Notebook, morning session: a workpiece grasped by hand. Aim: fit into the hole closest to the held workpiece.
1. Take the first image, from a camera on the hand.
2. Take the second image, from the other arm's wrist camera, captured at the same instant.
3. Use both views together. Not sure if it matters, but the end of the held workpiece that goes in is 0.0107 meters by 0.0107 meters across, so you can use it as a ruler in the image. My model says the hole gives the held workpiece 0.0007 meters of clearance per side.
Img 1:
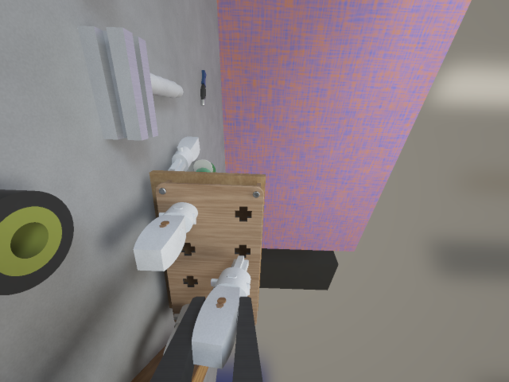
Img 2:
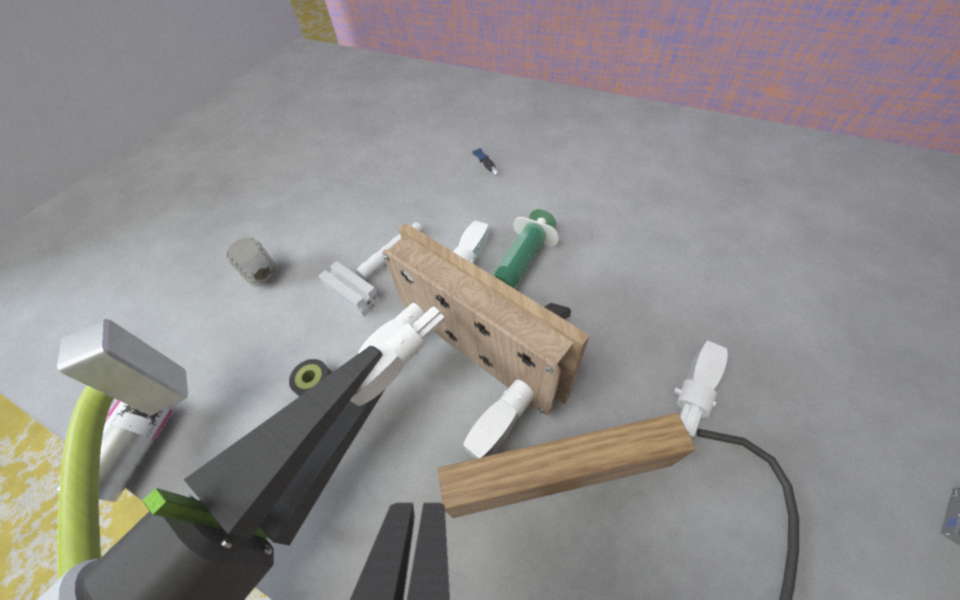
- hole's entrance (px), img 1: [242, 251]
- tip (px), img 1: [241, 261]
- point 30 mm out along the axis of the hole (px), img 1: [239, 280]
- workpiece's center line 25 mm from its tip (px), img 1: [233, 284]
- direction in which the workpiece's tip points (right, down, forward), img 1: [0.15, -0.23, 0.96]
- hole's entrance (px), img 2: [442, 301]
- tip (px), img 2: [439, 313]
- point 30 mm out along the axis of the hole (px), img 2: [408, 335]
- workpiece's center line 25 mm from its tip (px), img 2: [408, 341]
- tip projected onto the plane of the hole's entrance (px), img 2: [447, 305]
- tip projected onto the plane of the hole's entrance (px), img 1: [242, 255]
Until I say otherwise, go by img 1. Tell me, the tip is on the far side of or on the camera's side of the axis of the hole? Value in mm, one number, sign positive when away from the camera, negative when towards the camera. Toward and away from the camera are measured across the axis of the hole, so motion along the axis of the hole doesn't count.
4
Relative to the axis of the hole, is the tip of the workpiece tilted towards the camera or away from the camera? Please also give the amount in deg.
7 deg away
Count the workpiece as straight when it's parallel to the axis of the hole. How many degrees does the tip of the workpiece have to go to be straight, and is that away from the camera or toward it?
7°, toward the camera
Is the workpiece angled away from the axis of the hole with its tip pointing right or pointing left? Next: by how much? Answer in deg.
9 deg right
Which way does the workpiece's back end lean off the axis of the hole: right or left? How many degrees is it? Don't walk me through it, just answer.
9 deg left
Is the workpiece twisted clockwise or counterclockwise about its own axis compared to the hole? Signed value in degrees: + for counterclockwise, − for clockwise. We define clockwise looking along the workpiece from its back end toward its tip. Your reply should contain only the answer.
2
